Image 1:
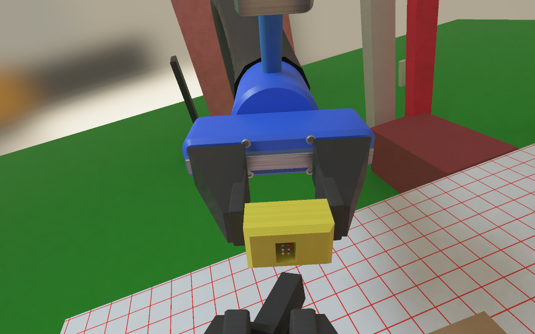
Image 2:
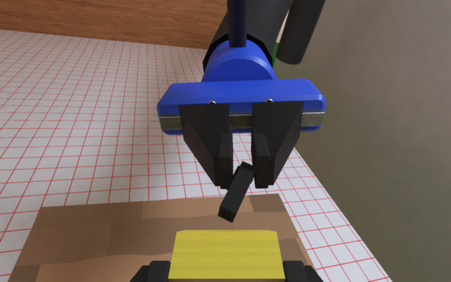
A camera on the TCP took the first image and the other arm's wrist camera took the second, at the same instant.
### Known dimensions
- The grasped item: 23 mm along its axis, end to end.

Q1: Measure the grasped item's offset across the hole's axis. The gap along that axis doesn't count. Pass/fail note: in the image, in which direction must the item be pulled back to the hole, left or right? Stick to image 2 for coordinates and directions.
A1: Right
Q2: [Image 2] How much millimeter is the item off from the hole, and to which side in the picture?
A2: 1.6 mm to the left
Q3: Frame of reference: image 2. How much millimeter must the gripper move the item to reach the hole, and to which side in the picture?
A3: 1.6 mm to the right
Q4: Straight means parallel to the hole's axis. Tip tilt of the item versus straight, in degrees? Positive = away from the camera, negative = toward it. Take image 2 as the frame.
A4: +11°
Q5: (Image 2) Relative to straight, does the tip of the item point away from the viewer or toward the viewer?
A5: away
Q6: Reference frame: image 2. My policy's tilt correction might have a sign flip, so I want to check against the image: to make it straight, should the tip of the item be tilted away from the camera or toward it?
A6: The tip should be tilted toward the camera.
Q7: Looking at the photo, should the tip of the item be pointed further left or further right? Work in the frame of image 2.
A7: It should be pointed further right.
